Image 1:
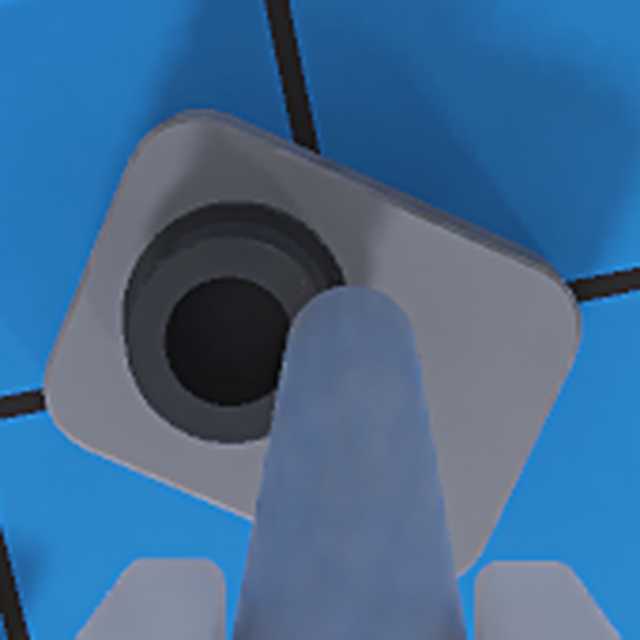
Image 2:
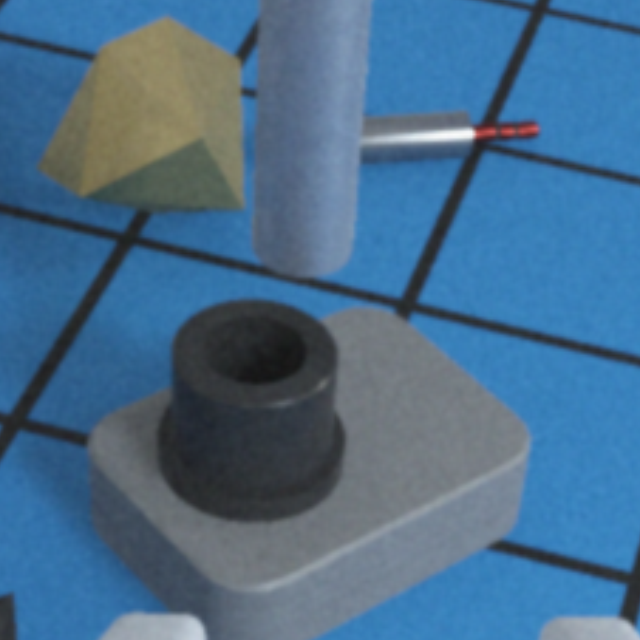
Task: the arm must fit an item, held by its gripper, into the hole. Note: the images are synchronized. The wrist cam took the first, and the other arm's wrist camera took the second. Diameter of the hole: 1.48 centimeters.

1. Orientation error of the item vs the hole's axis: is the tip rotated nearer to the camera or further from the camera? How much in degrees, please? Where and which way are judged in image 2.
0.0 degrees
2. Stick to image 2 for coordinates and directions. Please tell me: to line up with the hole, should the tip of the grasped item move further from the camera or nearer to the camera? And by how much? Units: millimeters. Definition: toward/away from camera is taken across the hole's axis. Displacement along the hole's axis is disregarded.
Nearer, 12.6 mm
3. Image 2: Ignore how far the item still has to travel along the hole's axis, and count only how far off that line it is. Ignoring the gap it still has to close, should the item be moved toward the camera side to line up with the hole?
Yes
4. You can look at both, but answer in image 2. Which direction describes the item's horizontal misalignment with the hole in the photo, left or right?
Right
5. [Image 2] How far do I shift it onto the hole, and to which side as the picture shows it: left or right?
6.0 mm to the left
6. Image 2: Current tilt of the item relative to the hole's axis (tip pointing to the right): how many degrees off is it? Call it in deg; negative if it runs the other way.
0.1
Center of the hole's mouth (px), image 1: (229, 342)
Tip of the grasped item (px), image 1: (351, 350)
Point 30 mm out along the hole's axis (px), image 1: (212, 390)
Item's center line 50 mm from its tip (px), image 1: (351, 443)
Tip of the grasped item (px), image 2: (302, 245)
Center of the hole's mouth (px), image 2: (254, 350)
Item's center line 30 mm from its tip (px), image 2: (312, 59)
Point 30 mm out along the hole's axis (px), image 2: (261, 171)
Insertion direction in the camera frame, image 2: [-0.07, 0.65, 0.75]
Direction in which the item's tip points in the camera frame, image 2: [-0.06, 0.65, 0.75]
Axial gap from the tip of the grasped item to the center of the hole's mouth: 9.0 mm
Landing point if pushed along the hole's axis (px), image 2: (299, 296)
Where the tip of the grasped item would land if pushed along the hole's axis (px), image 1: (351, 337)
